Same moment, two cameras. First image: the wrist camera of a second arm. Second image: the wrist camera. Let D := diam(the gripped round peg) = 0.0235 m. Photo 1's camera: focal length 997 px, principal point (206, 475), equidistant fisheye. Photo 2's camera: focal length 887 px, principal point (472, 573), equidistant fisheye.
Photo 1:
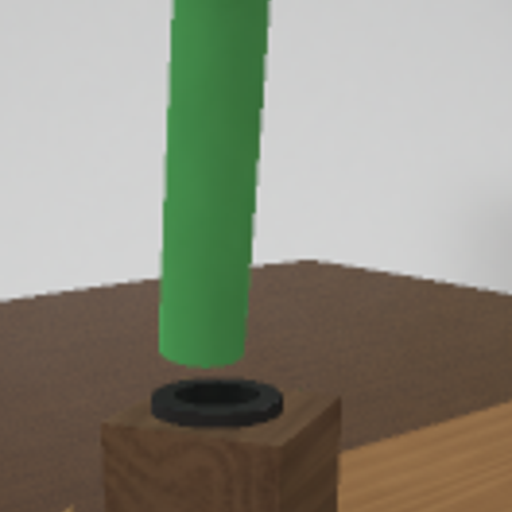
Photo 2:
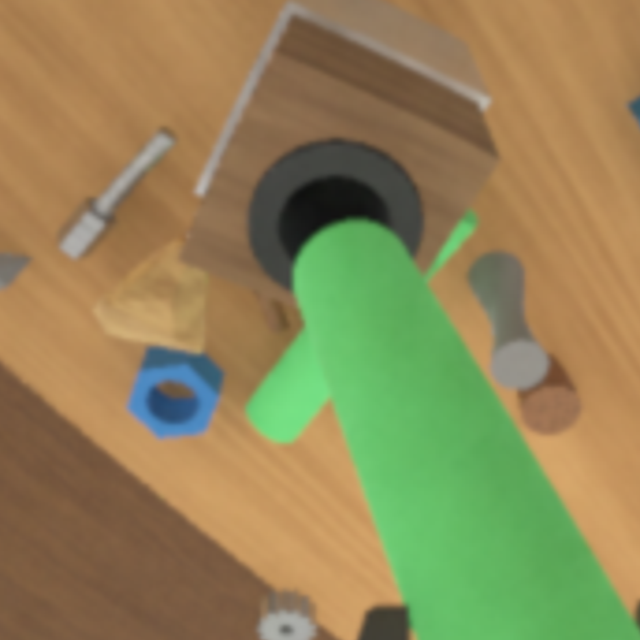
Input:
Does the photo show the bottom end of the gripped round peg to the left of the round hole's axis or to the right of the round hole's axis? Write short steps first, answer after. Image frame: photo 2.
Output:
Tip at (351, 275), round hole at (334, 227)
Gap along the axis ≈ 13.9 mm
Pushed straight in, it lands at (352, 245)
Its miss has a component of 18.8 px to the right
Scale that way ≈ 4.76 px/mm
Offset = 18.8 / 4.76 = 3.9 mm
=> Right
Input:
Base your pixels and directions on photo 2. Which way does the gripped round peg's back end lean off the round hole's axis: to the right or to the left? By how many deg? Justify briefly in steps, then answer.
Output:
Tip at (351, 275)
50 mm back along its center line: (415, 408)
If it were straight, that would be at (349, 427)
The difference has a component of 65.6 px to the right
At about 6.51 px/mm, that's 65.6 / 6.51 = 10.1 mm
Its back end leans asin(10.1 / 50) = 12° that way, so its tip points to the left
=> 12° right
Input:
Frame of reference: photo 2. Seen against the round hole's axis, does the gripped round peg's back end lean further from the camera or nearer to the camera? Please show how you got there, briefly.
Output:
Tip at (351, 275)
50 mm back along its center line: (415, 408)
If it were straight, that would be at (349, 427)
The difference has a component of 16.5 px nearer to the camera
At about 5.21 px/mm, that's 16.5 / 5.21 = 3.2 mm
Its back end leans asin(3.2 / 50) = 4° that way, so its tip points further from the camera
=> Nearer
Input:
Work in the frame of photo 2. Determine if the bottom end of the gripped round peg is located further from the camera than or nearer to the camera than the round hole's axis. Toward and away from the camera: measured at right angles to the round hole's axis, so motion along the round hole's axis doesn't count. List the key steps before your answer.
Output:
Photo 2: tip at (351, 275), round hole at (334, 227)
Photo 1: tip at (201, 348), round hole at (216, 394)
Let g be the gap along the axis, d the offset away from photo 2's camera, and s the offset to the right in photo 2
s ≈ 4.0 mm
In photo 2 it looks 9.5 mm out along the axis: 0.42 g + 0.91 d - 0.02 s = 9.5
In photo 1 it looks 12.4 mm out along the axis: 0.96 g - 0.27 s = 12.4
Solving: g = 14.0 mm, d = 4.0 mm
=> Further
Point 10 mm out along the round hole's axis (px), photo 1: (216, 359)
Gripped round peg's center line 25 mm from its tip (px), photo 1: (206, 262)
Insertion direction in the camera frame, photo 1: [0.01, 0.94, 0.35]
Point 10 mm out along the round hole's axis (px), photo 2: (333, 248)
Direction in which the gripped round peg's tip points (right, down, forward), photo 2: [-0.30, -0.67, 0.68]
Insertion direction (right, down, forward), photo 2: [-0.10, -0.73, 0.68]
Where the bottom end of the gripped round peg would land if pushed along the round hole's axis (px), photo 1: (201, 397)
